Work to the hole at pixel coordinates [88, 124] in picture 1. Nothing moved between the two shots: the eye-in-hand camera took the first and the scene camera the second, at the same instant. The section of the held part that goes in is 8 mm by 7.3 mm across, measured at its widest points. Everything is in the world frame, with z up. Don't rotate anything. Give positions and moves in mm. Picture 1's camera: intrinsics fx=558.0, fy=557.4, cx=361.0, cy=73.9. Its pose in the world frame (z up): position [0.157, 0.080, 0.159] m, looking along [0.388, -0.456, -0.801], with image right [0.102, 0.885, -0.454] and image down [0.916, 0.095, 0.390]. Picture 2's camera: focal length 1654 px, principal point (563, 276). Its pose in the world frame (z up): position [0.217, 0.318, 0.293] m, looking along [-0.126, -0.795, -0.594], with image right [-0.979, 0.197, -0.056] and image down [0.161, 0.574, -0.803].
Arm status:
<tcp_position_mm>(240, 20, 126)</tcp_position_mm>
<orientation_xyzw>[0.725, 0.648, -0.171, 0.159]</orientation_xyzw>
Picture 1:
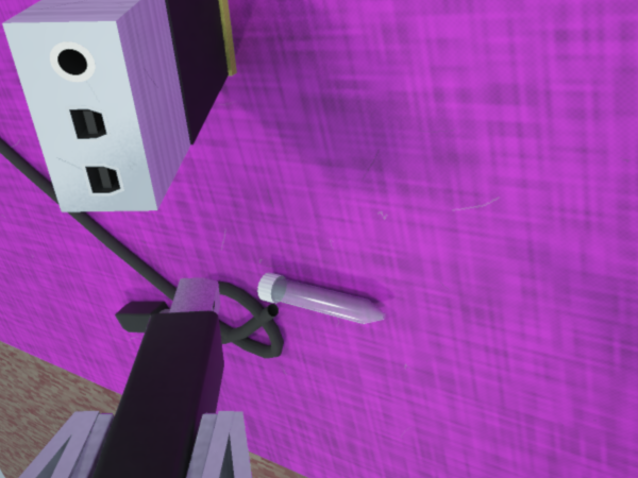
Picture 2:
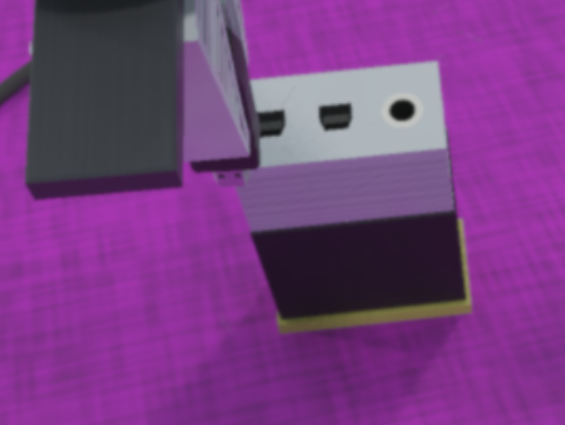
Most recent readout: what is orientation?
[0.725, 0.648, -0.171, 0.159]
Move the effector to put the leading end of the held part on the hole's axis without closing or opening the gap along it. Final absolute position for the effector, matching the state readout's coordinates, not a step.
(217, -8, 141)
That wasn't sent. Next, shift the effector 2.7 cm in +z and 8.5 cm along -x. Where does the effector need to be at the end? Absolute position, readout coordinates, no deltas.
(155, 20, 153)
